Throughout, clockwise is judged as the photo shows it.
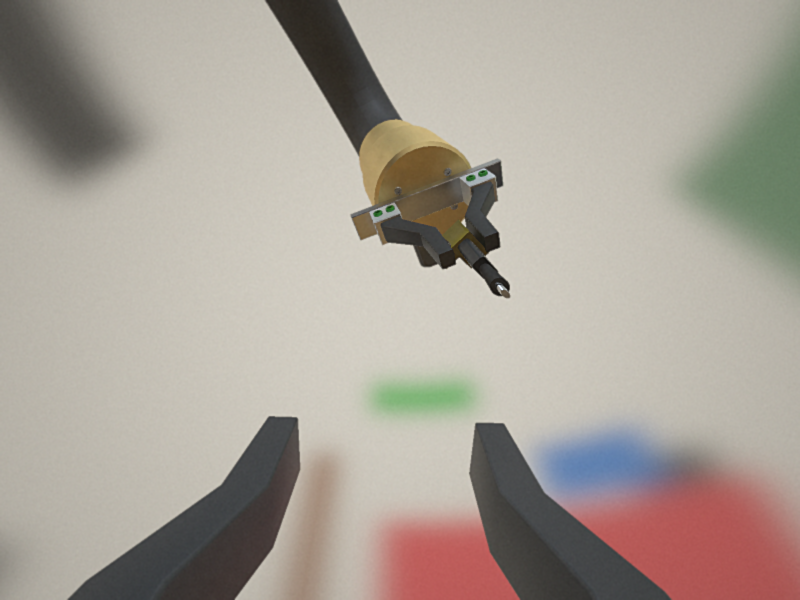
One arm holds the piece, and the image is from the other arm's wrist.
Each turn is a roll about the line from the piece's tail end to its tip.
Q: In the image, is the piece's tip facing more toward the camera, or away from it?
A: toward

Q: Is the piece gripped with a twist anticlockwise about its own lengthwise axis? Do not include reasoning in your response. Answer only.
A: yes

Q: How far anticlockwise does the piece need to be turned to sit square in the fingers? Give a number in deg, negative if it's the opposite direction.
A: -27
